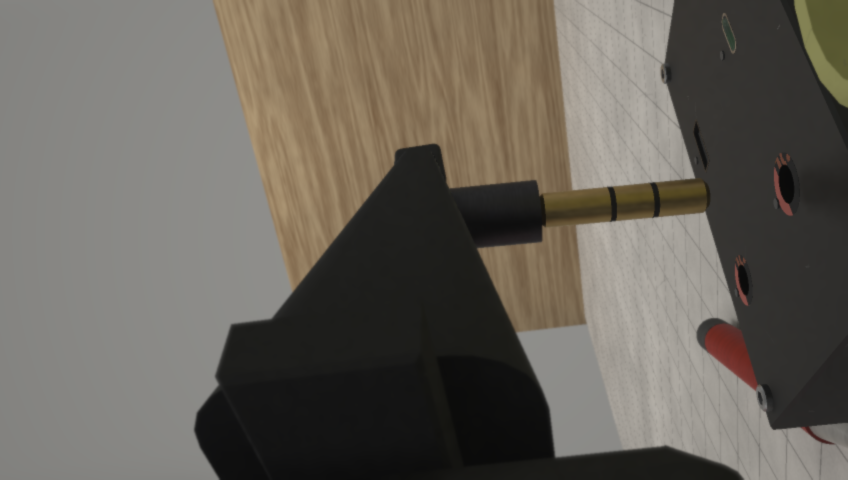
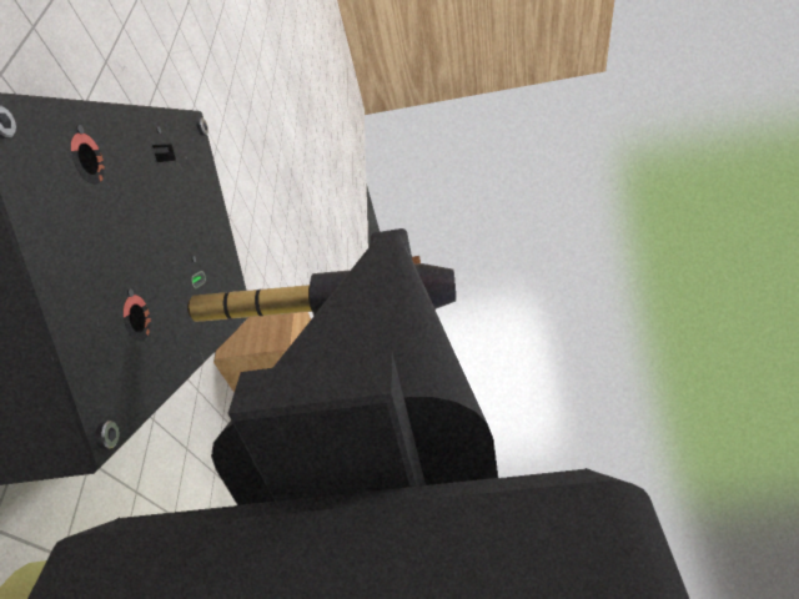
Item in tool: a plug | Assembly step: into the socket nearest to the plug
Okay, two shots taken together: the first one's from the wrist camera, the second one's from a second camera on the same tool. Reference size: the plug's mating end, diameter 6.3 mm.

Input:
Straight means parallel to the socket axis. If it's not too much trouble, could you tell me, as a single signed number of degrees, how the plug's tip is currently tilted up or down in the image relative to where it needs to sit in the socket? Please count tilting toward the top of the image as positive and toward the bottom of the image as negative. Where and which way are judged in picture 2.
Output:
+3°
